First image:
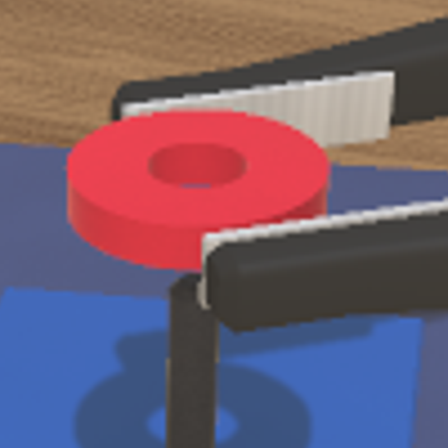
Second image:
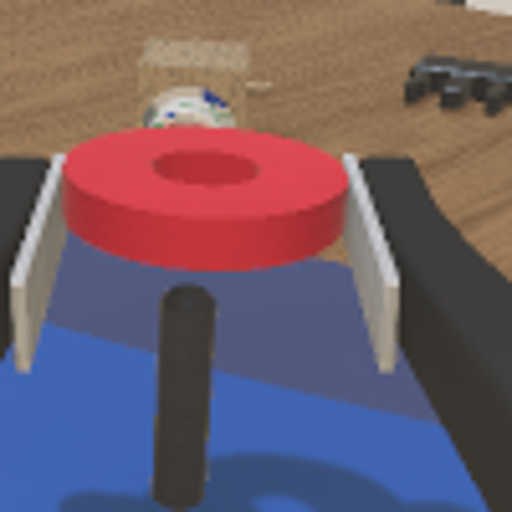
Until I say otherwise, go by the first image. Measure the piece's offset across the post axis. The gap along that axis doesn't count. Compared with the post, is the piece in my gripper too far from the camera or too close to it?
It's too far from the camera.
